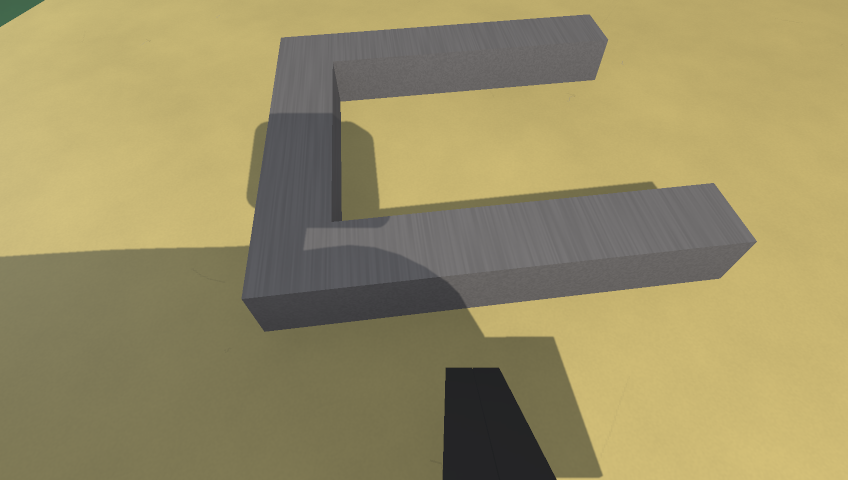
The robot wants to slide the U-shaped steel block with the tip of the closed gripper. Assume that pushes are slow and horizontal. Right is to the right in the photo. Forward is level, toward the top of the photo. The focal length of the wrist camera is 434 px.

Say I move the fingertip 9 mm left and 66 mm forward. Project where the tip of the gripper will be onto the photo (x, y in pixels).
(432, 192)

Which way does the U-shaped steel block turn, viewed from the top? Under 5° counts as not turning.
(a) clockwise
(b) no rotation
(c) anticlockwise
b

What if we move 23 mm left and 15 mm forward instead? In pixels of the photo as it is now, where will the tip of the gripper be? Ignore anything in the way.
(381, 332)

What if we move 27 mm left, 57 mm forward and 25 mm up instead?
(368, 155)
